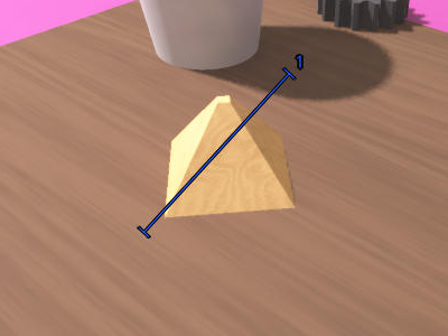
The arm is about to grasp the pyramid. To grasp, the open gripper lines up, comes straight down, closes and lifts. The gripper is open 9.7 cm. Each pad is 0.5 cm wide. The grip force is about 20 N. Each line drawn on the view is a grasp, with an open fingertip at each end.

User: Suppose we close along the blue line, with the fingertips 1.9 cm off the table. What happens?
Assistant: It slips out of the fingers as they lift.
